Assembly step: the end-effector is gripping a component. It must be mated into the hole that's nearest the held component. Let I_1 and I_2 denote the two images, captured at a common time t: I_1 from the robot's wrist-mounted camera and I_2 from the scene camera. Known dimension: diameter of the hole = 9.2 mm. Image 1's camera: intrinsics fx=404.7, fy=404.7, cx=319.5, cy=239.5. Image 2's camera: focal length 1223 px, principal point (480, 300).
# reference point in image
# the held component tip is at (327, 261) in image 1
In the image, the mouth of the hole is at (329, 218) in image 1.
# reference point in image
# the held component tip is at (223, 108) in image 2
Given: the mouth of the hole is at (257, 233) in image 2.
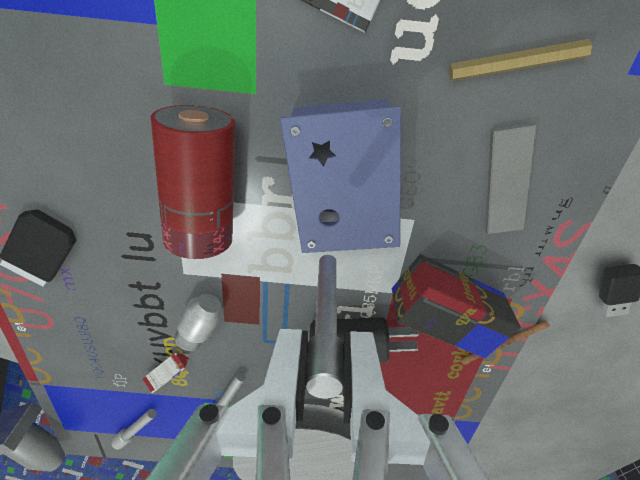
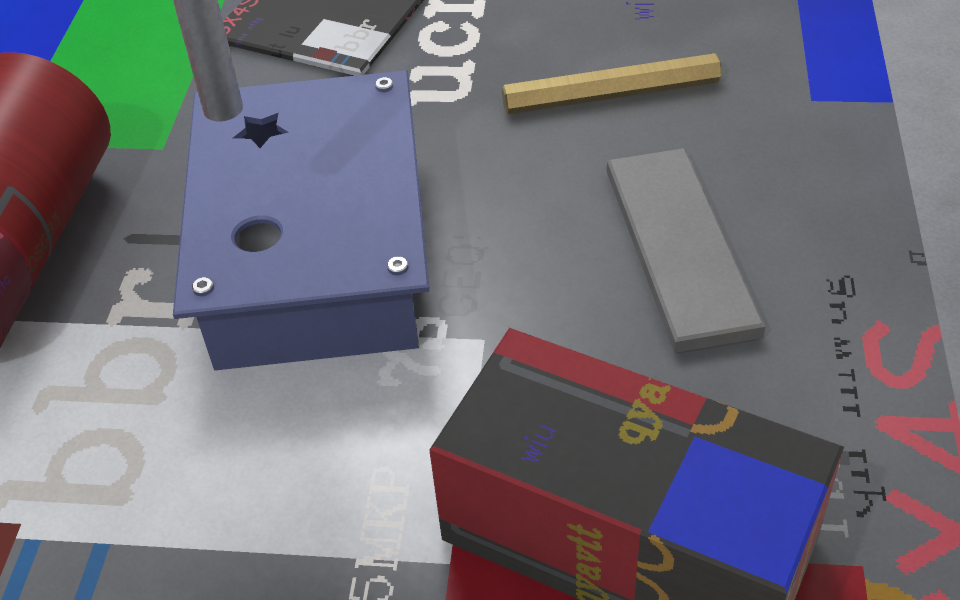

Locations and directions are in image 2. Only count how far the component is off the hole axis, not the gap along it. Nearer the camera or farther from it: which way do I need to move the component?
Farther from it.
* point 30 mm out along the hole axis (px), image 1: (327, 257)
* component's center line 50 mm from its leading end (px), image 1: (325, 364)
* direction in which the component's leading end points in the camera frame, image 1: [0.03, -0.57, 0.82]
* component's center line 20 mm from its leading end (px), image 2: (198, 12)
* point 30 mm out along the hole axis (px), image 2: (225, 112)
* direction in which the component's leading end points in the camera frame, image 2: [0.05, 0.68, 0.74]
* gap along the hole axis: 31.6 mm
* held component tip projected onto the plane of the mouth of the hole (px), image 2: (256, 236)
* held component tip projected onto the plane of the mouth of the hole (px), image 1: (329, 220)
